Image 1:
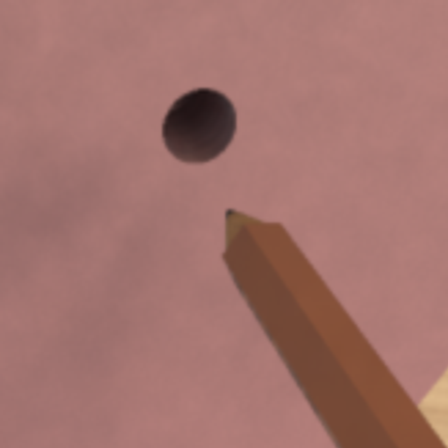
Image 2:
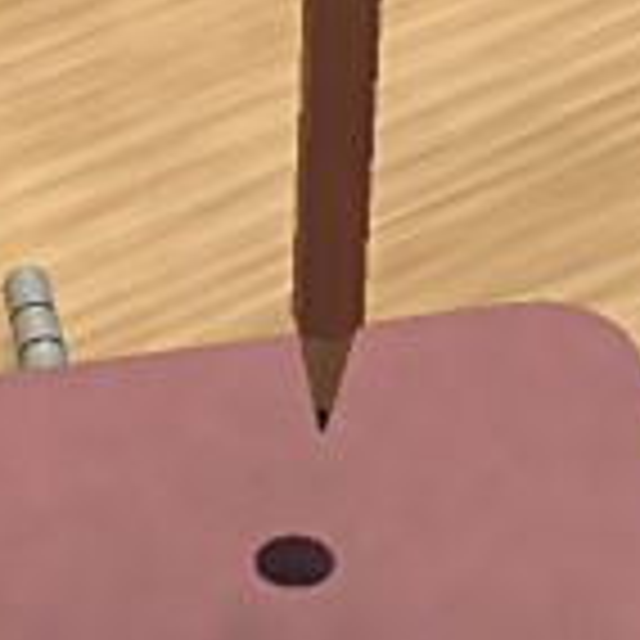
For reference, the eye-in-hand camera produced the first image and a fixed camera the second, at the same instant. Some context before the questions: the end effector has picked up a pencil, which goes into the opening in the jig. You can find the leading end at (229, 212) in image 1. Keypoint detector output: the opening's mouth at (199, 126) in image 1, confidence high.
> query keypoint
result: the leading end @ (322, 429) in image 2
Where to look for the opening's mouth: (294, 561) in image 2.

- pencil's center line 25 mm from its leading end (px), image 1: (281, 289)
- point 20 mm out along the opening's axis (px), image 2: (300, 420)
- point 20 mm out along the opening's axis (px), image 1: (234, 175)

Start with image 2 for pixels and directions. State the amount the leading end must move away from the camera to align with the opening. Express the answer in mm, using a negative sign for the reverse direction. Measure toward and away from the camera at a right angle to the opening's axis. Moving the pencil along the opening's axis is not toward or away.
3.1

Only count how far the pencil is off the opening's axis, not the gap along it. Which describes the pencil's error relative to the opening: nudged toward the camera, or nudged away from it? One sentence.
It's nudged toward the camera.
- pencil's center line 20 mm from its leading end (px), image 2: (329, 276)
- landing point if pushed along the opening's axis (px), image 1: (192, 158)
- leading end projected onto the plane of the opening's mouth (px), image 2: (315, 580)
